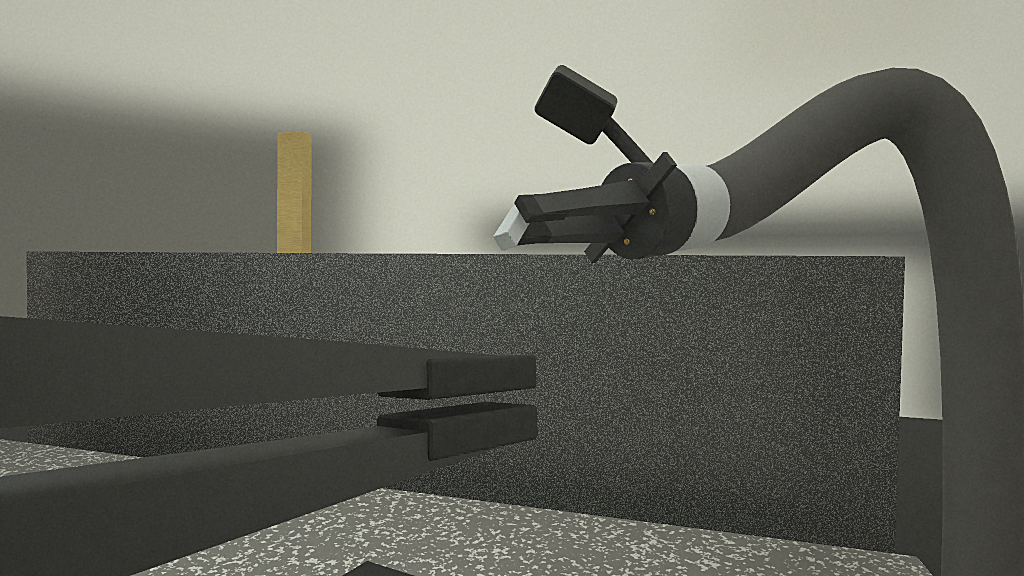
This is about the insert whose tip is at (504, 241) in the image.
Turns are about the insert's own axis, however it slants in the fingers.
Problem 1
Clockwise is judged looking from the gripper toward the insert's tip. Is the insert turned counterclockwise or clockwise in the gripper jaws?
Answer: counterclockwise

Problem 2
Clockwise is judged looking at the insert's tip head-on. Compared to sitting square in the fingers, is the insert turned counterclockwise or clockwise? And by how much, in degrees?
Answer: clockwise, 31.9°

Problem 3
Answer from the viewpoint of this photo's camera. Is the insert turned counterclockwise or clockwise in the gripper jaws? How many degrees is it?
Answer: clockwise, 31.9°
